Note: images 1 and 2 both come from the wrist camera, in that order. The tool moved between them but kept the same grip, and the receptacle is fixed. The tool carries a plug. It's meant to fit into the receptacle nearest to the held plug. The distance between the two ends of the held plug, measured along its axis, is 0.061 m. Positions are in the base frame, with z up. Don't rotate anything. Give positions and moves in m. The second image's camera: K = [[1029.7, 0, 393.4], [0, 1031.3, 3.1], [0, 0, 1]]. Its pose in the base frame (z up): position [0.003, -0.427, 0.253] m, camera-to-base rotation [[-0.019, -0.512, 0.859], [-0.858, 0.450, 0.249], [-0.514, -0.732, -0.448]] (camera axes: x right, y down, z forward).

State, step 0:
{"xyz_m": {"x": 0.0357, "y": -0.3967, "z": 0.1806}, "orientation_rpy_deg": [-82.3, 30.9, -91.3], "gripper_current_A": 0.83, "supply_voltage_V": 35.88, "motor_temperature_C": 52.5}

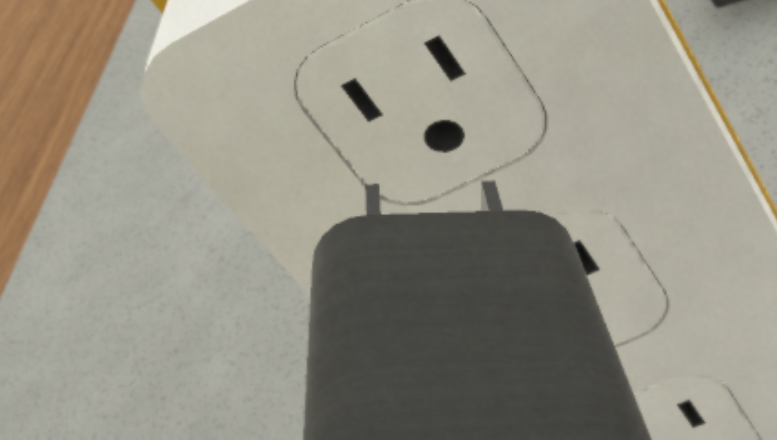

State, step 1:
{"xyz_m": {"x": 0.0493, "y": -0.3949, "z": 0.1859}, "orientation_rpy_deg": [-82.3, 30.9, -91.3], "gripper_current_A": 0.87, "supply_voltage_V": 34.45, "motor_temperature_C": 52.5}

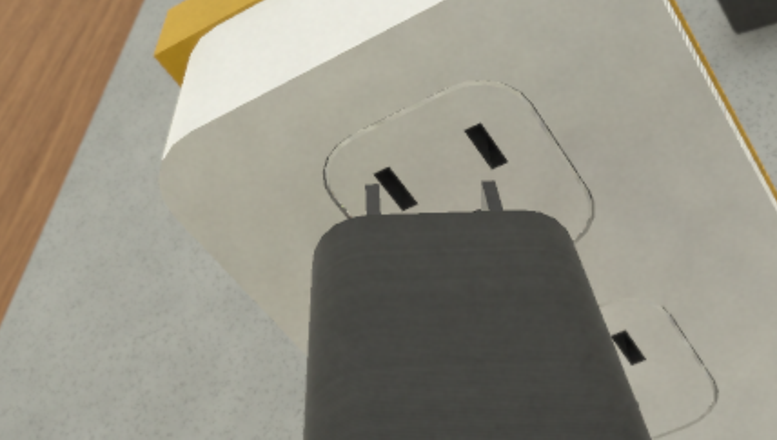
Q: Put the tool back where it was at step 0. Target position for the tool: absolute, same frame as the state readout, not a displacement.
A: {"x": 0.0357, "y": -0.3967, "z": 0.1806}
